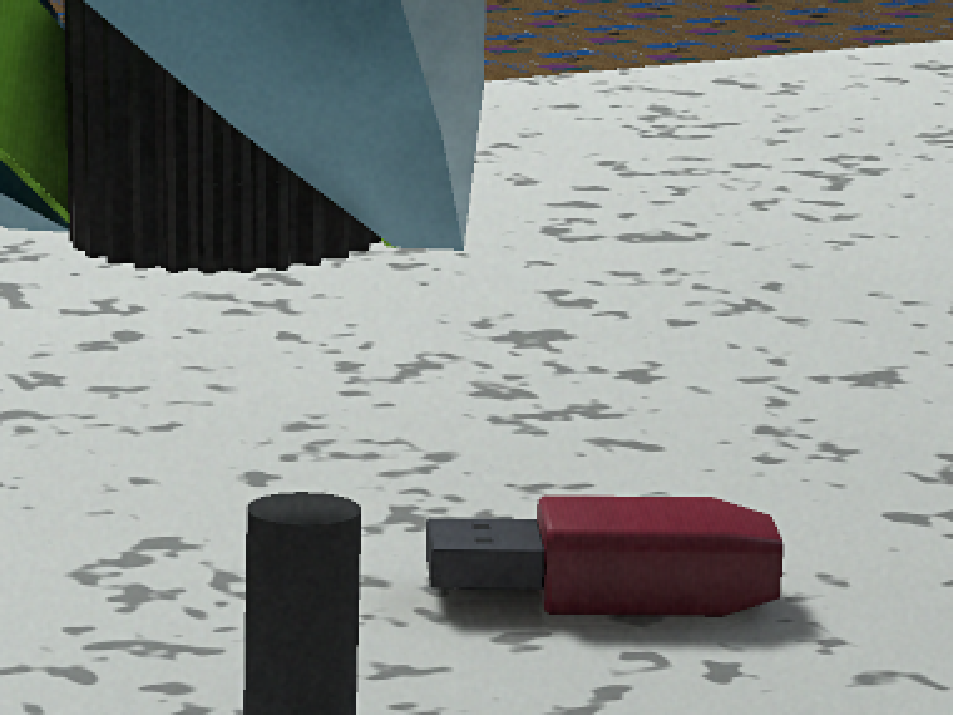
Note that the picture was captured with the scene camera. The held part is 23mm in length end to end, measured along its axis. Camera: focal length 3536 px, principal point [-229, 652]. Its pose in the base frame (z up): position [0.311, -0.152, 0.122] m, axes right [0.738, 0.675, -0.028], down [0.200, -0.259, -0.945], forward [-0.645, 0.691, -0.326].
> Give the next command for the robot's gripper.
Shift the held part 7 mm to the right and 8 mm nearer to the camera. Then slide it straight on.

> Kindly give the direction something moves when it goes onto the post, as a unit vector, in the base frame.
[0.00, 0.00, -1.00]

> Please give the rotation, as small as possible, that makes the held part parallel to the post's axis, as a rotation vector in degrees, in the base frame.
[-2, 0, 0]

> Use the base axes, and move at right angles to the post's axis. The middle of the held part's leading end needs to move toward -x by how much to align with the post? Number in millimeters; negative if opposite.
-11

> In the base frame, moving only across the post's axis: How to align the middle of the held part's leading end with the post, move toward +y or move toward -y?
-y

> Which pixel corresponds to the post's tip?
[304, 508]

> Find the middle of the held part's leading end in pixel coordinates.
[226, 234]

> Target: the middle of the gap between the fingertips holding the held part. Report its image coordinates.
[245, 162]

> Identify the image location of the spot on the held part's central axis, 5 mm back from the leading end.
[225, 177]

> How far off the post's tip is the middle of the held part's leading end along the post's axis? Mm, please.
22 mm

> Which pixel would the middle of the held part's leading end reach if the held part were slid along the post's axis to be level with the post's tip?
[222, 480]

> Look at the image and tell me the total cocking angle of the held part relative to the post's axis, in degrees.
1.8°

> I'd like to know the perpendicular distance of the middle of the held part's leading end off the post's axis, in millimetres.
11 mm
